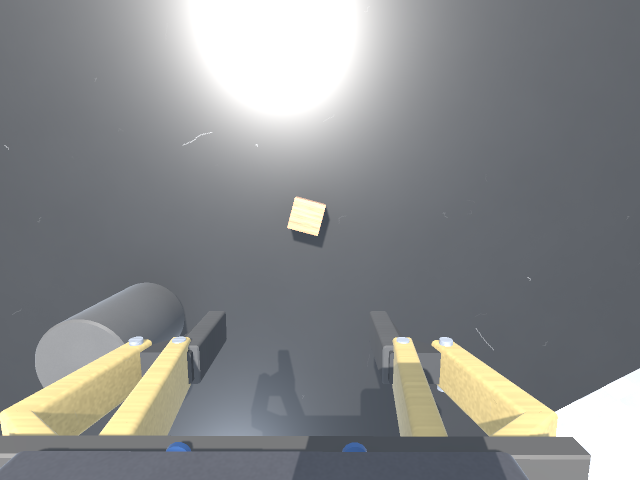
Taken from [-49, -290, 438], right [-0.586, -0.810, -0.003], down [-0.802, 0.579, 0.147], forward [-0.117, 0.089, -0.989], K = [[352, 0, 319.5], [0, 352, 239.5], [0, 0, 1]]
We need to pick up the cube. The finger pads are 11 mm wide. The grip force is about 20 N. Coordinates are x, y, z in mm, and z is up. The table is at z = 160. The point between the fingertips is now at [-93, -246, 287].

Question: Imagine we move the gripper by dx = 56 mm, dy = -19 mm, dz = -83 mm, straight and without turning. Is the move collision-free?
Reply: Yes
